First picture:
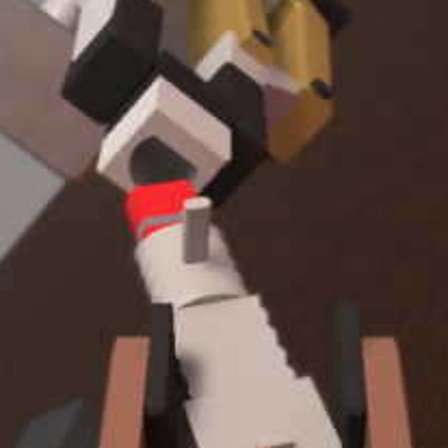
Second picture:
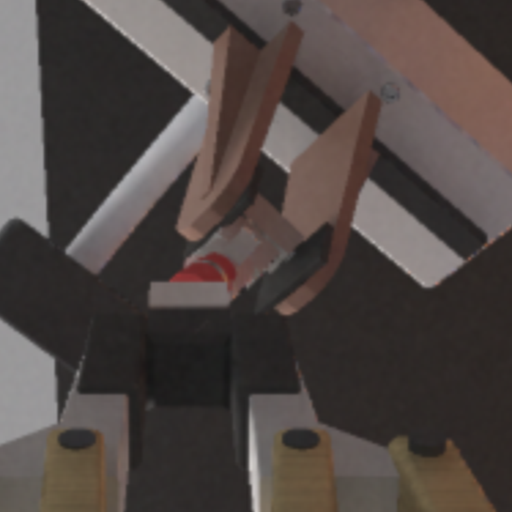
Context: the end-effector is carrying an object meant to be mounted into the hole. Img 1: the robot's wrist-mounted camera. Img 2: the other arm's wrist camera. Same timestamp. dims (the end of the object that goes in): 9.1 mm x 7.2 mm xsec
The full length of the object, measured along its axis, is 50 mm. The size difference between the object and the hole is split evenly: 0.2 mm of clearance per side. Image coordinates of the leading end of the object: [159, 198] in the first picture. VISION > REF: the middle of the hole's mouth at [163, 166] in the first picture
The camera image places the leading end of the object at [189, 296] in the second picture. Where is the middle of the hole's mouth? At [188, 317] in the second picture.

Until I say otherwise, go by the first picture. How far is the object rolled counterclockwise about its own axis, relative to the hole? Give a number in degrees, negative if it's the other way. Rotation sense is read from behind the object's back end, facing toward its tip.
38.6

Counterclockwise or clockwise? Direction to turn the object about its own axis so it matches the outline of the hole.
clockwise

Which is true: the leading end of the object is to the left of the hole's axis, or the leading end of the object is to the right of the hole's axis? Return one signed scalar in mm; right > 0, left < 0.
0.0

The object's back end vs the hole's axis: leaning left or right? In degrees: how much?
right, 18.4 degrees

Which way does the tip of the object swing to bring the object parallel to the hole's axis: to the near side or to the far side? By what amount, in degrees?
far side, 11.5 degrees

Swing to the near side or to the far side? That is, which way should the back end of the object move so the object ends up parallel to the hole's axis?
near side
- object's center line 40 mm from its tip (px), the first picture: [254, 431]
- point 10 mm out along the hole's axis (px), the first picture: [159, 198]
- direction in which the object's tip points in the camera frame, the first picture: [-0.31, -0.49, 0.82]
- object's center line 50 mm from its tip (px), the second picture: [273, 224]
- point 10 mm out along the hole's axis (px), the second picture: [188, 296]
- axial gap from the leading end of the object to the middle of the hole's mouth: 9.9 mm
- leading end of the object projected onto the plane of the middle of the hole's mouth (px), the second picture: [189, 316]
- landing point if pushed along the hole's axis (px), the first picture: [163, 167]

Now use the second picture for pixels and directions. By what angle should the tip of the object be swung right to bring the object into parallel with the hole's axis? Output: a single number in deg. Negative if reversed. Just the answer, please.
21.6
